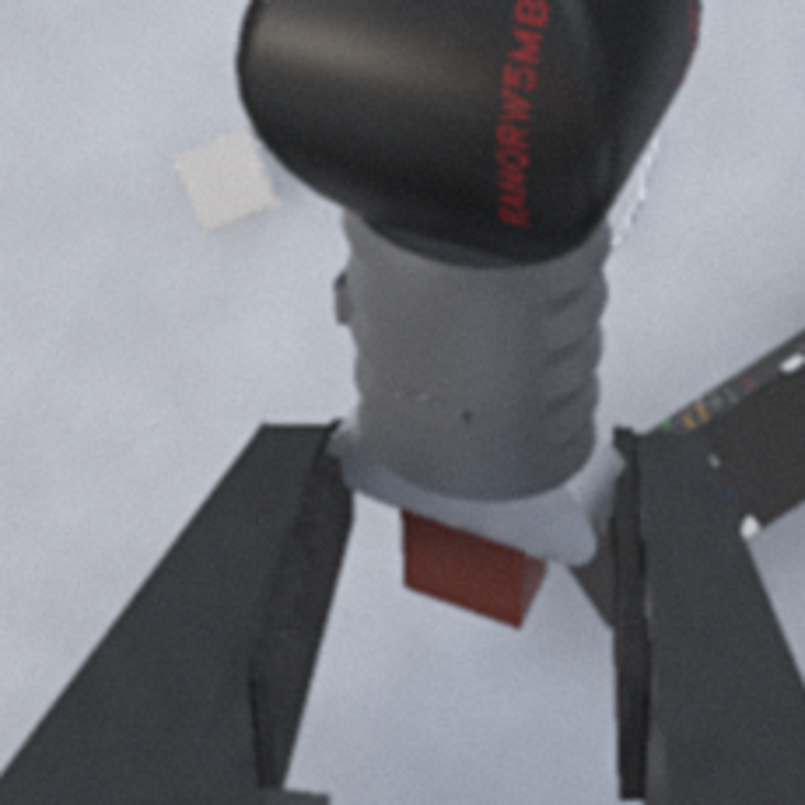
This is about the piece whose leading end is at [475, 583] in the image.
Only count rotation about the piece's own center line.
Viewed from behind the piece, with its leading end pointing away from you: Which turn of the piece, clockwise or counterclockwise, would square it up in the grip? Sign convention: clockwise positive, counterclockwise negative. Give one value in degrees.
-20
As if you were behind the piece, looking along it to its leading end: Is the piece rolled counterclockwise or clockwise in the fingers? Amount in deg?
20° clockwise
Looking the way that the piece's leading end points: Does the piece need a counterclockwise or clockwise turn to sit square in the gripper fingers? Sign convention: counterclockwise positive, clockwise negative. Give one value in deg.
20
